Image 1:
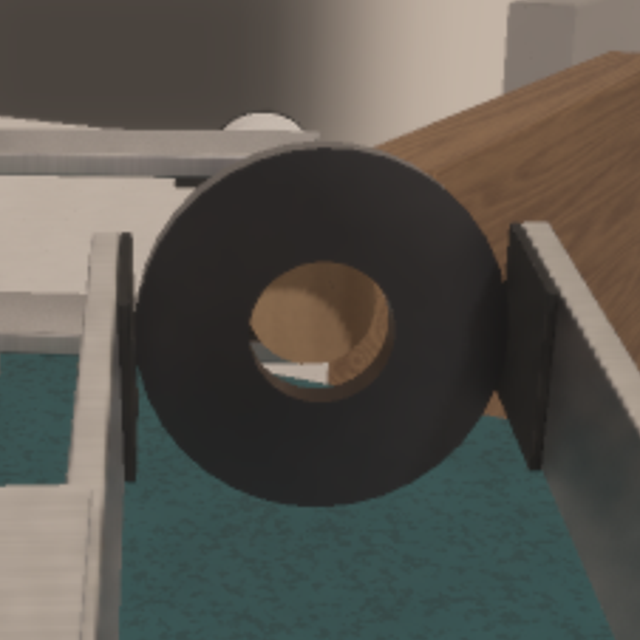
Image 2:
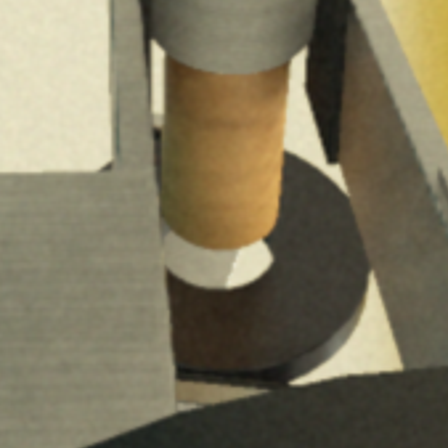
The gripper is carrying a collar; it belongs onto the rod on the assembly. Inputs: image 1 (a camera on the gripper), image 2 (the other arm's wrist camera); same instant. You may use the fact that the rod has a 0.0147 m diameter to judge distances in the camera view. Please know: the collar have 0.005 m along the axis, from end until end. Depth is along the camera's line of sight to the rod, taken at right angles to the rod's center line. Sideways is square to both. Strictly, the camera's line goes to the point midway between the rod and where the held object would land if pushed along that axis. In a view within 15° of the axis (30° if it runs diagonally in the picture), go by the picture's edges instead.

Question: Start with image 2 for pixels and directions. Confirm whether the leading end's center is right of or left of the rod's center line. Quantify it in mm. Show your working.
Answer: Leading end at (214, 240), rod at (218, 206)
Gap along the axis ≈ 6.4 mm
Pushed straight on, it lands at (216, 206)
Its miss has a component of 2.0 px left
Scale that way ≈ 7.94 px/mm
Offset = 2.0 / 7.94 = 0.3 mm
So: left, 0.3 mm
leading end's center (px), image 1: (317, 320)
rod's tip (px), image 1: (311, 303)
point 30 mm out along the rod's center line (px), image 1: (343, 388)
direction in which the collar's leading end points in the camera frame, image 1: [-0.02, -0.24, 0.97]
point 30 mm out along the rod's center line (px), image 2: (210, 355)
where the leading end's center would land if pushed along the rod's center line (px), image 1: (311, 305)
